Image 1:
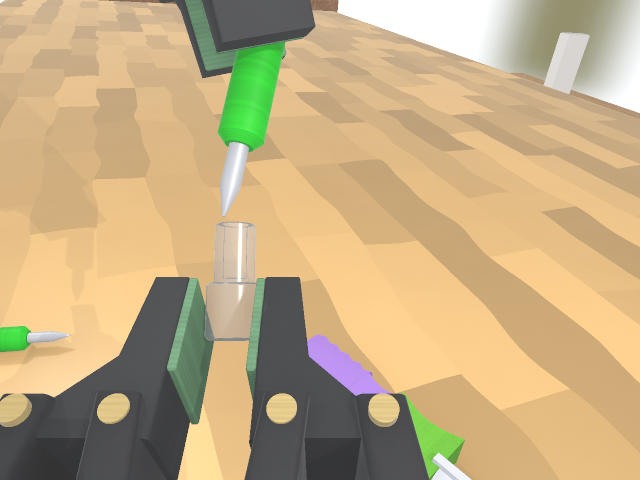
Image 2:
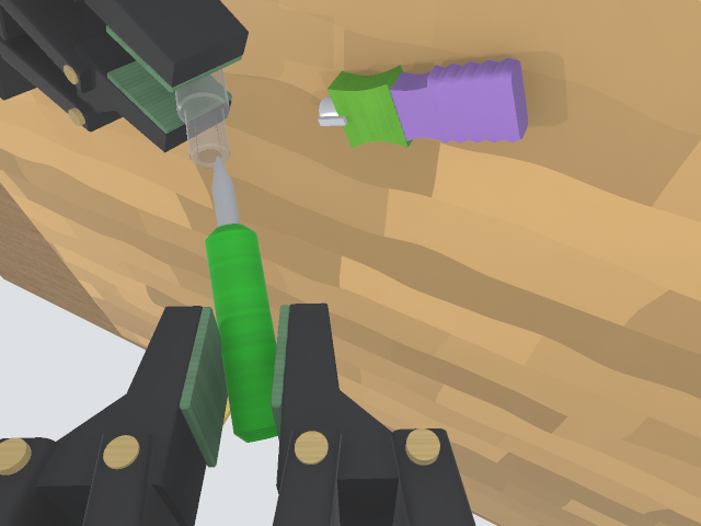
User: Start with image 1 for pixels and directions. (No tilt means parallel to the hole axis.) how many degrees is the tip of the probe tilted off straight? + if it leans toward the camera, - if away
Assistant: +2°
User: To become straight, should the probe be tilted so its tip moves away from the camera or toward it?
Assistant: It should be tilted so its tip moves away from the camera.
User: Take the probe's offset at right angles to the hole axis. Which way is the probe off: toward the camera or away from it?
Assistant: Away from the camera, 1.5 mm.
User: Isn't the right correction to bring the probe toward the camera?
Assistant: Yes
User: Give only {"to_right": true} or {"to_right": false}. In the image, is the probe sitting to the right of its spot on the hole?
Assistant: {"to_right": false}
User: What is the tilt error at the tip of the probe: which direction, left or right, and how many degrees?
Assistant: Left, 10°
